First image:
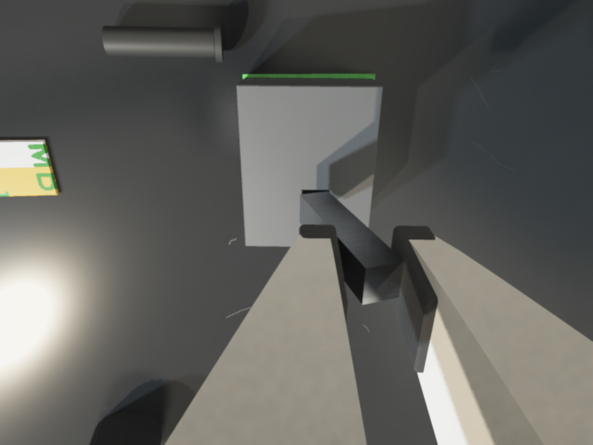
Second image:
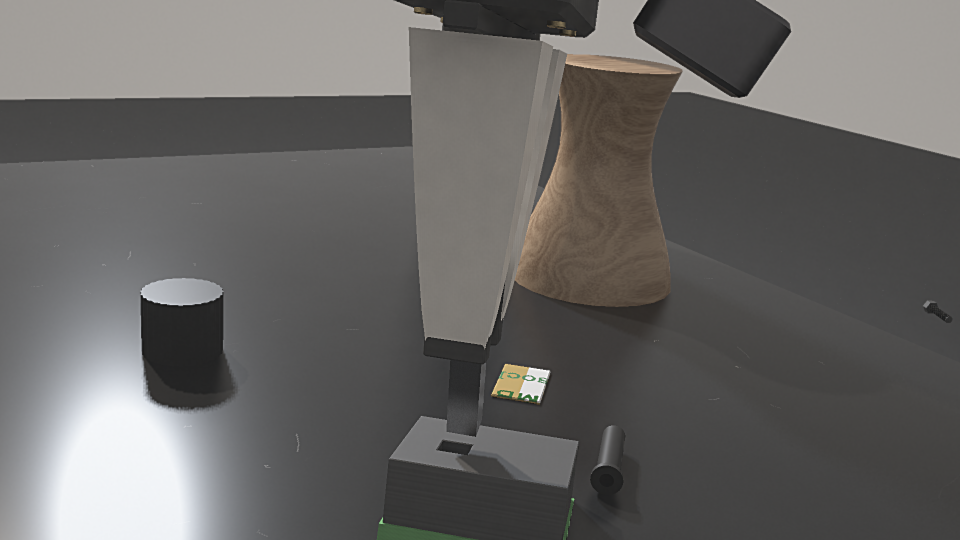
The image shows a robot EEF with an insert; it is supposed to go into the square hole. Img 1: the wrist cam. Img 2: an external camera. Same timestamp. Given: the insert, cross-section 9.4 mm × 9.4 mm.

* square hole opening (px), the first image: [316, 203]
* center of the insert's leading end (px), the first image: [313, 207]
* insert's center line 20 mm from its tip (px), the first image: [339, 235]
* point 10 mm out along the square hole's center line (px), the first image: [317, 216]
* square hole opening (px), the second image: [455, 447]
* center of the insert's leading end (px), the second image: [464, 425]
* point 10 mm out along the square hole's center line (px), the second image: [458, 416]
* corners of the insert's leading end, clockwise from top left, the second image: [452, 414], [482, 418], [476, 436], [446, 431]
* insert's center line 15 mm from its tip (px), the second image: [466, 385]
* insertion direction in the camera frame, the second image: [-0.11, 0.98, 0.18]
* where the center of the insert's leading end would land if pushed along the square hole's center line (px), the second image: [461, 447]
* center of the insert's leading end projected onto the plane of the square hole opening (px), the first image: [313, 198]

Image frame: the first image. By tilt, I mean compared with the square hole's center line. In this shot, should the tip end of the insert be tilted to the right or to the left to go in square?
It should be tilted to the right.

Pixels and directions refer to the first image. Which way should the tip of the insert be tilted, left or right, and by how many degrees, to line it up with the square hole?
Right, 18.6 degrees

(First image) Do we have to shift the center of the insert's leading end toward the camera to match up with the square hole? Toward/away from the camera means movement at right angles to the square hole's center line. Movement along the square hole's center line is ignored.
no

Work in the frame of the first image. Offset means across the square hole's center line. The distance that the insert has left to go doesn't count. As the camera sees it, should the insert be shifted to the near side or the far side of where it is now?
the far side
